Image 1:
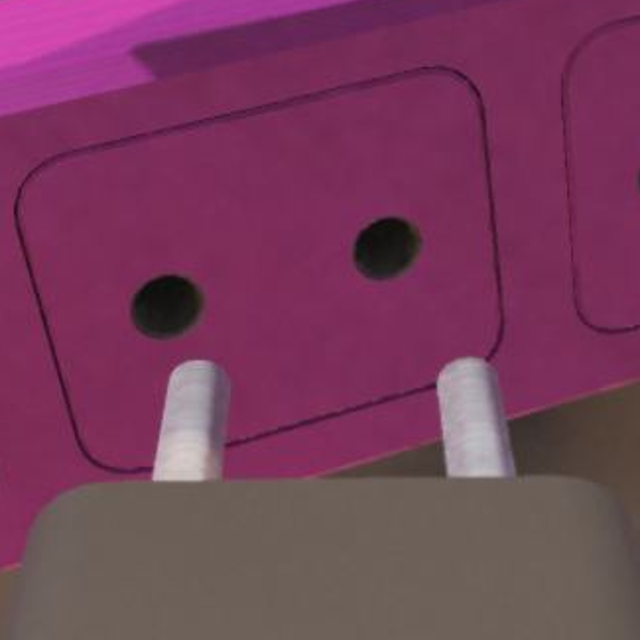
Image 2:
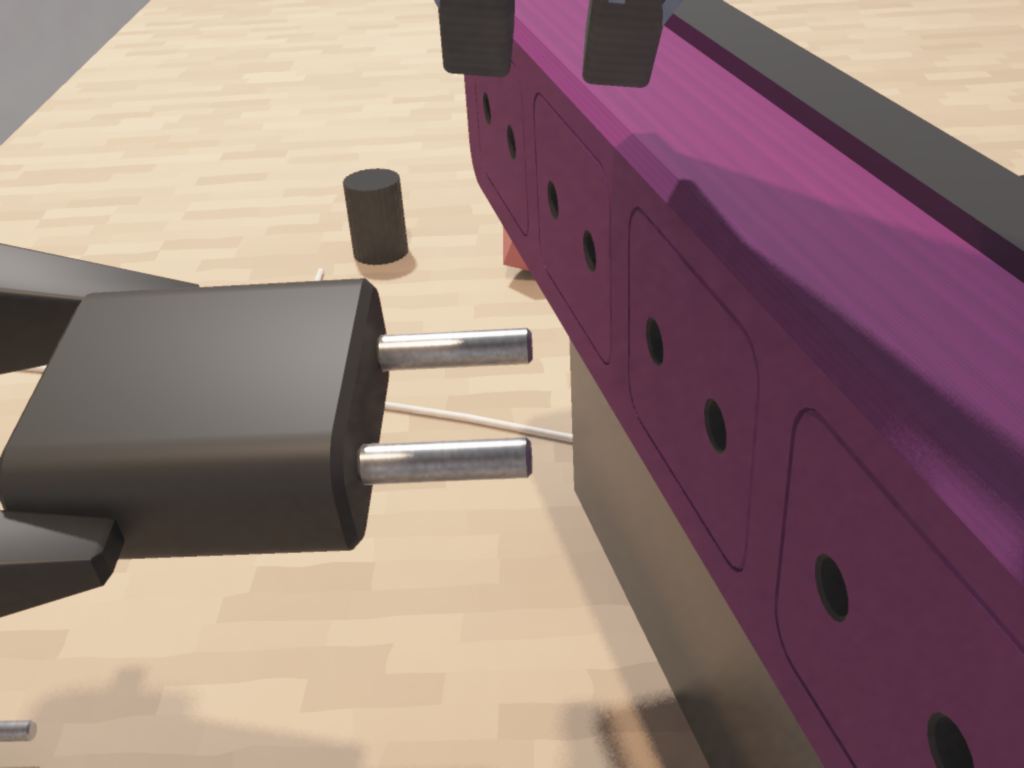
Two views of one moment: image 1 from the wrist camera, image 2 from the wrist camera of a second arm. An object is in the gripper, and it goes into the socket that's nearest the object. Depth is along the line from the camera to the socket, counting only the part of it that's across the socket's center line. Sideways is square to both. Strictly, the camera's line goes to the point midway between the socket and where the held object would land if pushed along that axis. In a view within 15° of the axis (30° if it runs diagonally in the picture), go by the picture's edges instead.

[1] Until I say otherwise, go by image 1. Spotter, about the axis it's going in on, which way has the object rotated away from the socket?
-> Clockwise
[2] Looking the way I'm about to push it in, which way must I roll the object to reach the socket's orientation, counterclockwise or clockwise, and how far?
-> Counterclockwise, 7°.
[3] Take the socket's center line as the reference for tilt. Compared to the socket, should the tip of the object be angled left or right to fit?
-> Left.
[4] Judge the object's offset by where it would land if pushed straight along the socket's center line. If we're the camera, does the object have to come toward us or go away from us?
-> away from us
